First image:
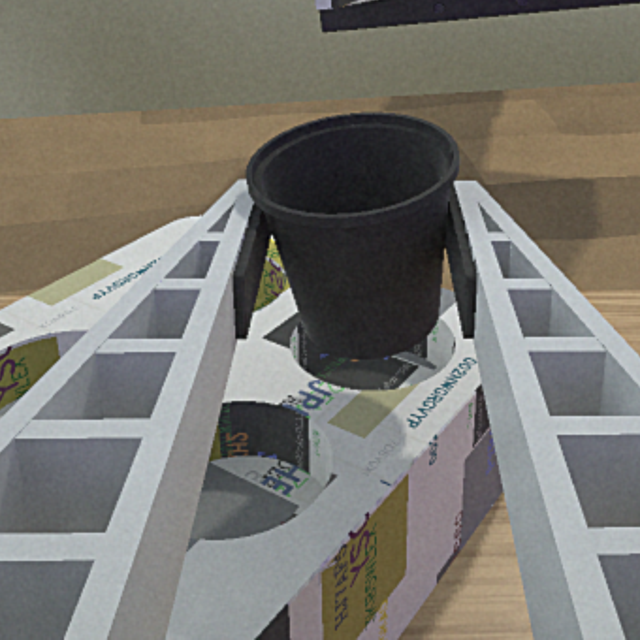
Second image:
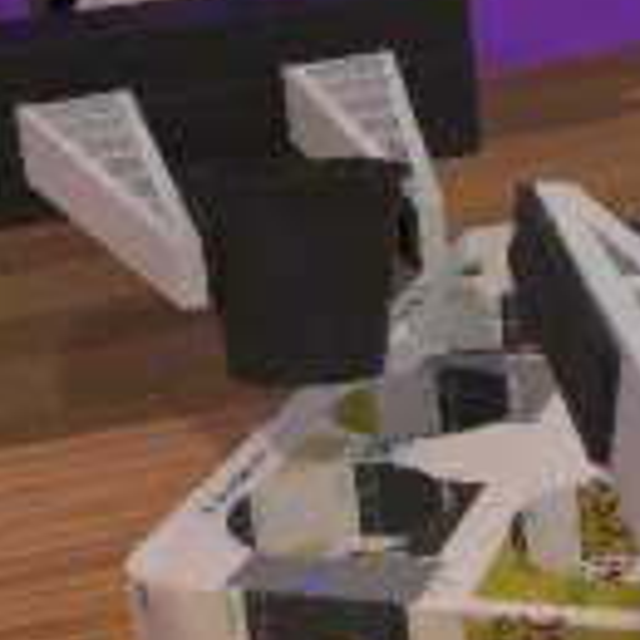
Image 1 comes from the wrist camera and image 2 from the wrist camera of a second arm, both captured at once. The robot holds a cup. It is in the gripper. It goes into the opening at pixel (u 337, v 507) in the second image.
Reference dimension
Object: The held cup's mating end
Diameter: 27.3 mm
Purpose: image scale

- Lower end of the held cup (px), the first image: (371, 313)
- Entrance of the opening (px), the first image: (372, 340)
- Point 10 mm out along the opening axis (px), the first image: (373, 302)
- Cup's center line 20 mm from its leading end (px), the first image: (361, 230)
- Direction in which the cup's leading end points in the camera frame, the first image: [0.08, 0.86, 0.51]
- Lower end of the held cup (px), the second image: (307, 370)
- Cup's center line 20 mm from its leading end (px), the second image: (302, 255)
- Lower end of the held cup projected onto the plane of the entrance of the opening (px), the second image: (319, 468)
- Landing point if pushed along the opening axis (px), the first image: (371, 388)

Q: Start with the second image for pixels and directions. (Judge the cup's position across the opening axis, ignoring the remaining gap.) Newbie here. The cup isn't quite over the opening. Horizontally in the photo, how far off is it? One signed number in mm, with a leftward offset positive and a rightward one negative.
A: +2.3 mm

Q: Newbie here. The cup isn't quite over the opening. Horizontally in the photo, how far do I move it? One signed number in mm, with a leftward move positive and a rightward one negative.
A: -2.3 mm

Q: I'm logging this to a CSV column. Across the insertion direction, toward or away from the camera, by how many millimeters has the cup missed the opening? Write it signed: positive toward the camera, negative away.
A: -17.5

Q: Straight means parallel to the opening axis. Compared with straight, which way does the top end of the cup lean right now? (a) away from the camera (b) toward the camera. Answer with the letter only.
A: a

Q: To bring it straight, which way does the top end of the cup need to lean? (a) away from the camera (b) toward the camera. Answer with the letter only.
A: b
